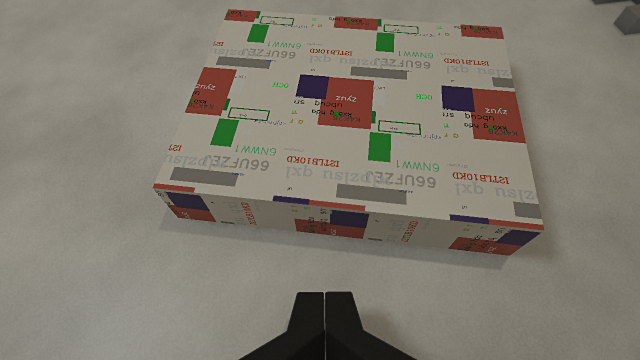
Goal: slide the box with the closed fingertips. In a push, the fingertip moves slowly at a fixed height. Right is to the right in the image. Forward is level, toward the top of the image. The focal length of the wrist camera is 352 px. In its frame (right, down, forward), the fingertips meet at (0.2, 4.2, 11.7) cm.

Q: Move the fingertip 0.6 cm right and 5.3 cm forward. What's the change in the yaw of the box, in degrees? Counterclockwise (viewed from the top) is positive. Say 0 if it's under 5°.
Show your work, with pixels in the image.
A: The push goes from (324, 307) to (339, 171).
In the image, it goes mostly up.
The center of mass is at (350, 116). Projected to the push's height, it's at (350, 111).
The push's line passes through the center of mass.
Pushing up, through the center of mass, slides it with almost no turn.
Answer: 0
